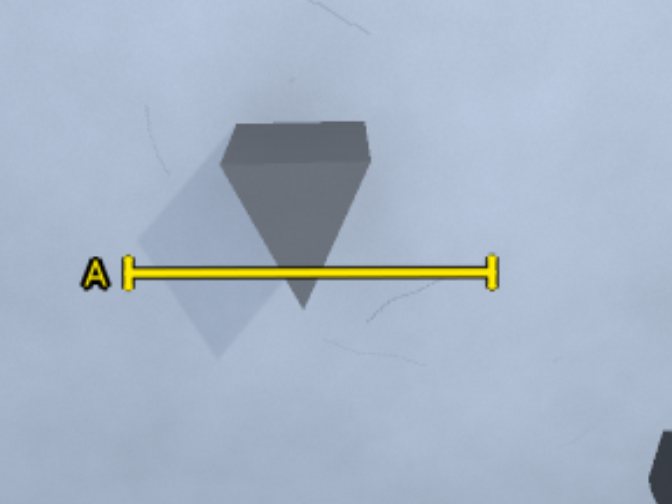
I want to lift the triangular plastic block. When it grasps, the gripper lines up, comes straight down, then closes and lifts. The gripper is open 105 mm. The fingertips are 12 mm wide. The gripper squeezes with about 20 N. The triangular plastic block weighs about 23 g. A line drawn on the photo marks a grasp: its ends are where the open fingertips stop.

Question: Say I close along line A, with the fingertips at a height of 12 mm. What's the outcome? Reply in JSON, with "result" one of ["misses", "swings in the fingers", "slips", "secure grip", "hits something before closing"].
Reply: {"result": "secure grip"}
